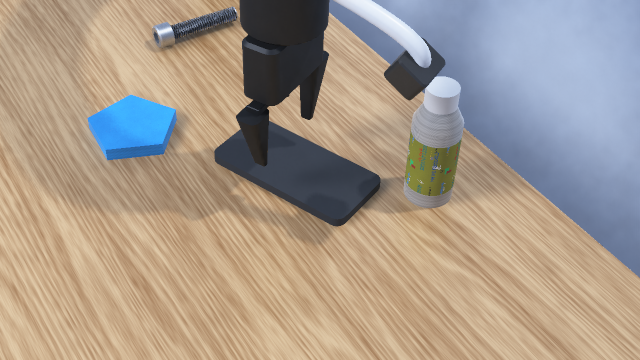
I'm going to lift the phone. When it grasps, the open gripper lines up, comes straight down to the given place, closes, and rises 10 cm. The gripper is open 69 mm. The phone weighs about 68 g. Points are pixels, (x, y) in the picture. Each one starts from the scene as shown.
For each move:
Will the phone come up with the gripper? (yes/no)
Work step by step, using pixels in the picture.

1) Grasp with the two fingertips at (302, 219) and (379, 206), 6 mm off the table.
Way in: clear.
The fingers overlap it by 3 mm from their tips.
They meet a corner or a slope.
That's too steep for friction to hold.
Answer: no

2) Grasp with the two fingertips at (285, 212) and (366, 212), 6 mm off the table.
Way in: clear.
The fingers overlap it by 3 mm from their tips.
They meet a corner or a slope.
That's too steep for friction to hold.
Answer: no
